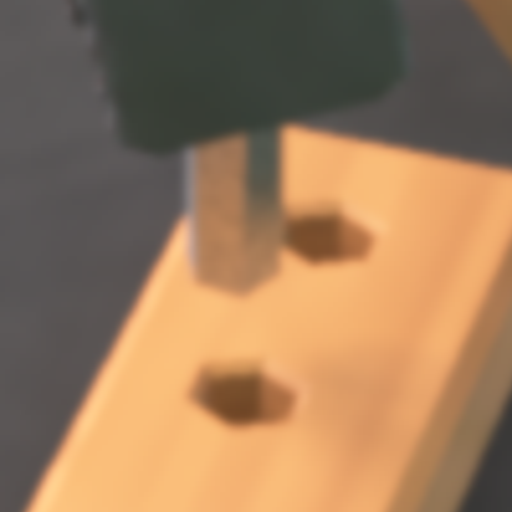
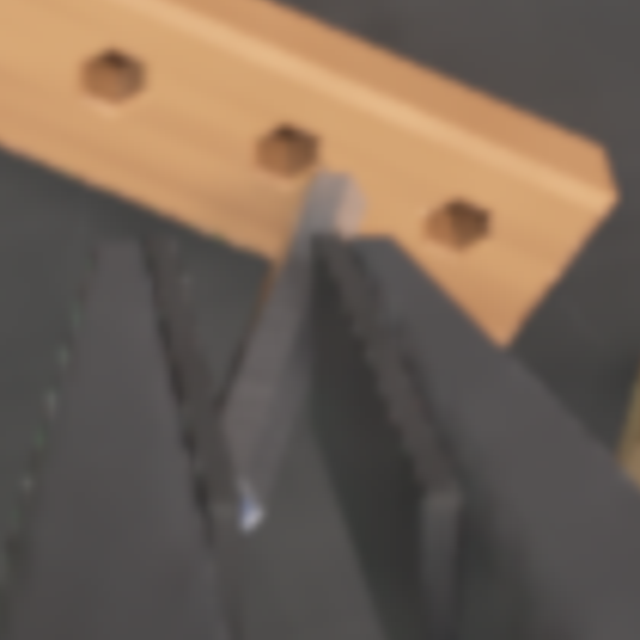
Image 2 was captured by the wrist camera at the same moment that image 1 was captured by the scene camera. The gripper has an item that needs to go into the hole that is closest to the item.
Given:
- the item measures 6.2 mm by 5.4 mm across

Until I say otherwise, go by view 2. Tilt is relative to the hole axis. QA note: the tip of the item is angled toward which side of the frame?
Right

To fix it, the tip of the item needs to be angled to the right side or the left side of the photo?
It needs to be angled to the left side.

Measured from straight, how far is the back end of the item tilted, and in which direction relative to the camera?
7°, toward the camera

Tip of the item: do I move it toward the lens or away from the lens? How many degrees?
Toward the lens, 7°

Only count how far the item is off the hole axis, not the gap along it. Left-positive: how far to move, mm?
4 mm
